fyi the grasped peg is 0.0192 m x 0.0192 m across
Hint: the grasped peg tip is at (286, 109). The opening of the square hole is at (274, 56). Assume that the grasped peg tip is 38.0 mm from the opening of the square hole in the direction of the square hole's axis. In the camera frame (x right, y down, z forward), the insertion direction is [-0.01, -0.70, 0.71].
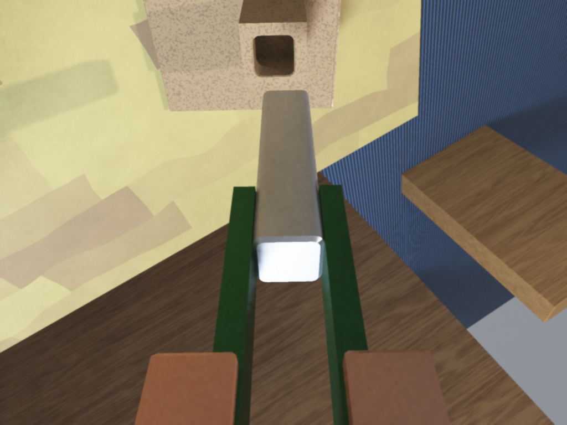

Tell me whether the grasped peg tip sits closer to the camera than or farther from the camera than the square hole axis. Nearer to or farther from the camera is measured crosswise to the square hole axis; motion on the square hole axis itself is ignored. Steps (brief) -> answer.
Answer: Tip at (286, 109), square hole at (274, 56)
Gap along the axis ≈ 38.0 mm
Pushed straight in, it lands at (285, 69)
Its miss has a component of 13.3 px farther from the camera
Scale that way ≈ 1.97 px/mm
Offset = 13.3 / 1.97 = 6.8 mm
Final answer: farther
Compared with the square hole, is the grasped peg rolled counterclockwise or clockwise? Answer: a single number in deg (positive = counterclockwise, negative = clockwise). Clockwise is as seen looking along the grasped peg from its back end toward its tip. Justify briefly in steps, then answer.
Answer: Across its tip, its midline runs from (266, 110) to (305, 109)
Matched to the square hole, that would run from (266, 110) to (305, 109)
So it's rolled about 0°
Final answer: 0
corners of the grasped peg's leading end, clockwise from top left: (265, 92), (305, 91), (305, 126), (267, 127)
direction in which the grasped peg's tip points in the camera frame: [0.00, -0.69, 0.73]
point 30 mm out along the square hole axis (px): (273, 86)
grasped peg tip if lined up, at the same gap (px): (272, 95)
